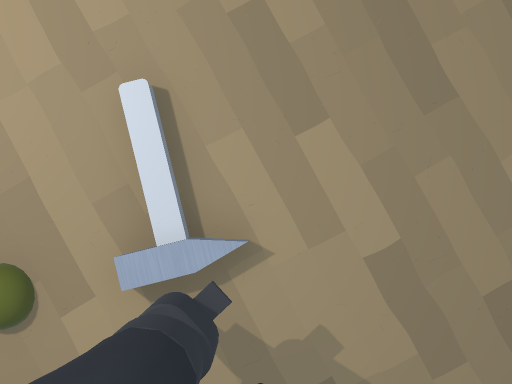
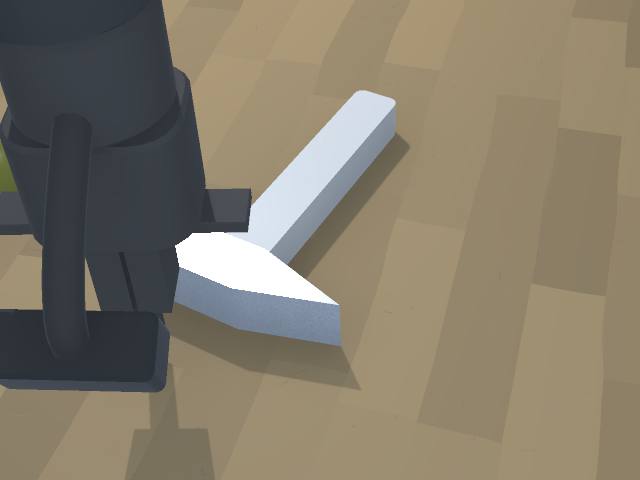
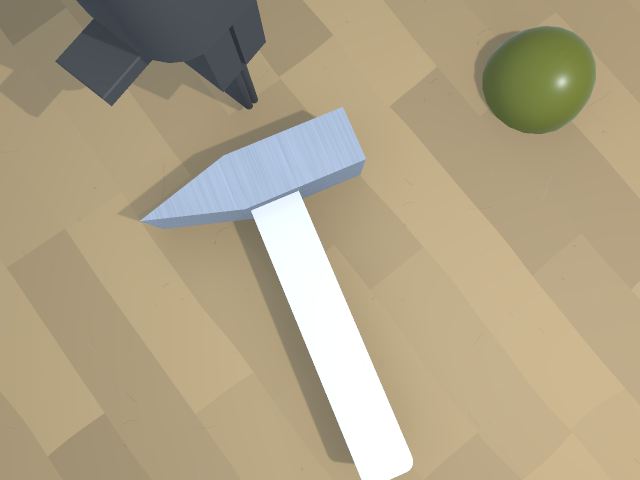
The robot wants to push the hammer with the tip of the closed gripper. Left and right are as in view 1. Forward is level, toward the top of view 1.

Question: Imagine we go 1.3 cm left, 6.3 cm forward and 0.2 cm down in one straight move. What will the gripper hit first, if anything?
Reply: The hammer
